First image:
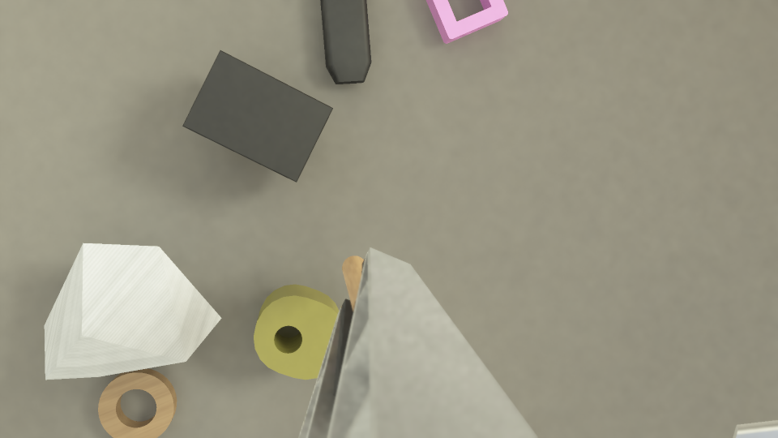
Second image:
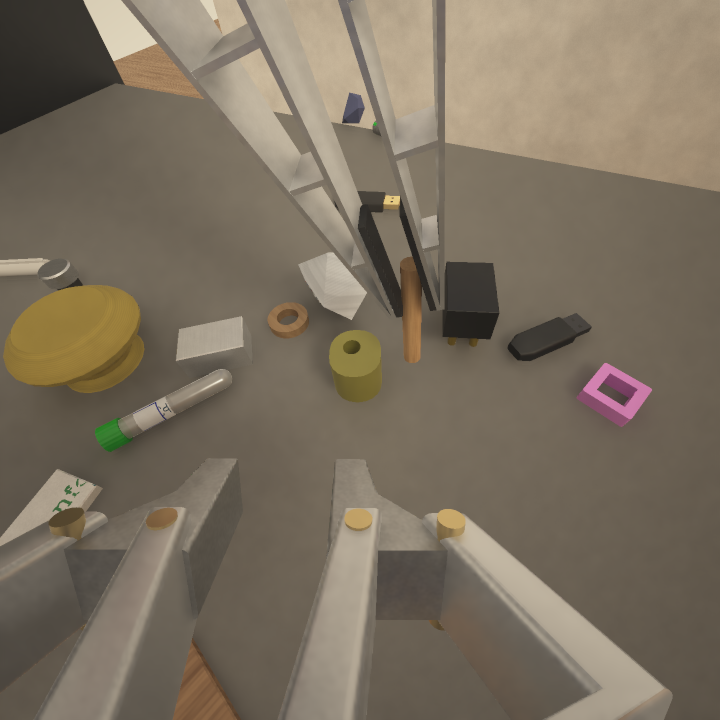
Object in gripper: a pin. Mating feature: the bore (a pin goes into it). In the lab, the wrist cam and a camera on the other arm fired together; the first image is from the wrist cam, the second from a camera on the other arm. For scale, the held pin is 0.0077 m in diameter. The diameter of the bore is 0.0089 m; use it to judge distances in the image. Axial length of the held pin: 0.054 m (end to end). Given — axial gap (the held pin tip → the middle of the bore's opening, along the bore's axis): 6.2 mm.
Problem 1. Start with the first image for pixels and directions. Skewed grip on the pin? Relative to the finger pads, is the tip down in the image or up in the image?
Down
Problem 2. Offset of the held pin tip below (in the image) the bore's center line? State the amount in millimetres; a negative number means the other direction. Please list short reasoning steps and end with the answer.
Tip at [354, 267], bore at [288, 339]
Gap along the axis ≈ 6.2 mm
Pushed straight in, it lands at [352, 265]
Its miss has a component of 72.5 px up in the image
Scale that way ≈ 3.12 px/mm
Offset = 72.5 / 3.12 = 23.2 mm
Answer: -23.2
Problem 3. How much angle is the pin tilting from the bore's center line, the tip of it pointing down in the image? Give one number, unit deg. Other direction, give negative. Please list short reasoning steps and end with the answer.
Tip at [354, 267]
20 mm back along its center line: [359, 280]
If it were straight, that would be at [360, 276]
The difference has a component of 3.5 px down in the image
At about 3.54 px/mm, that's 3.5 / 3.54 = 1.0 mm
Its rear end leans asin(1.0 / 20) = 3° that way, so its tip points up in the image
Answer: -3
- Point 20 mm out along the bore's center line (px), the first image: [287, 355]
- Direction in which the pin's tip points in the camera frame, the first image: [-0.12, -0.10, 0.99]
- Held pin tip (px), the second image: [412, 356]
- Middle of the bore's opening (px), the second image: [351, 347]
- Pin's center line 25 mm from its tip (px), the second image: [411, 320]
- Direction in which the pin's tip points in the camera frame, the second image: [0.12, 0.58, 0.80]
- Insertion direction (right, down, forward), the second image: [0.07, 0.58, 0.81]
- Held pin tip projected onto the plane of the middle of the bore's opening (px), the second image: [411, 364]
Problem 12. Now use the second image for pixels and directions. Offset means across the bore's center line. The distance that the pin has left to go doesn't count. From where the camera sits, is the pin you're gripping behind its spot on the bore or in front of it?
In front
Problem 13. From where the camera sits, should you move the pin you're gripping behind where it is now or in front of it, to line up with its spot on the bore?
Behind
